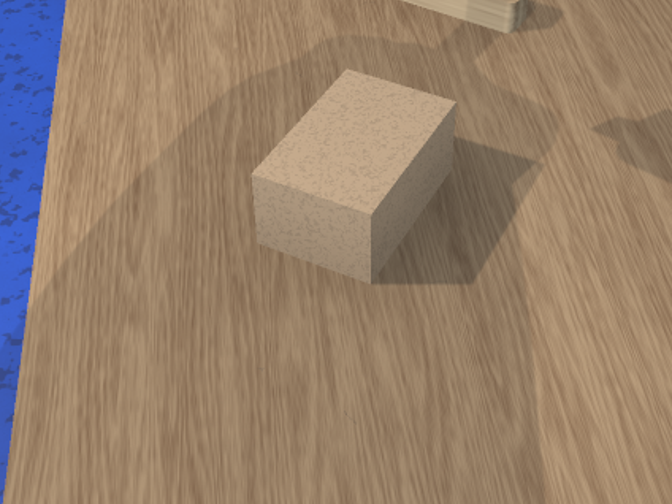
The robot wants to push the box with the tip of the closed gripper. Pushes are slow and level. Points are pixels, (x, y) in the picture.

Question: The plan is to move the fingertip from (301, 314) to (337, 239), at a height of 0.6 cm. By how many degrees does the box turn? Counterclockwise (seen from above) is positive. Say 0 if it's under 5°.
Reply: 0
